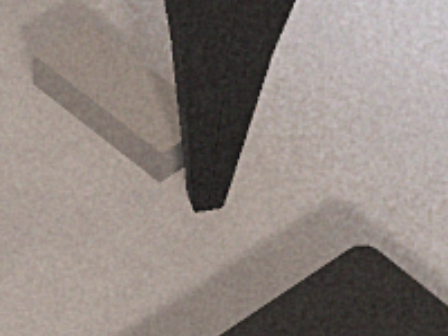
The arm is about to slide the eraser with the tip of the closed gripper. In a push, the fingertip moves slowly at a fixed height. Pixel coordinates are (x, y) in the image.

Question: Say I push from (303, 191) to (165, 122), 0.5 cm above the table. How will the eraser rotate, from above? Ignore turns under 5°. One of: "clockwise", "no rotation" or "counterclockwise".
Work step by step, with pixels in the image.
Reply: In the image, it goes mostly left.
The center of mass is at (122, 100).
The push's line passes through the center of mass.
Pushing left, through the center of mass, slides it with almost no turn.
Answer: no rotation
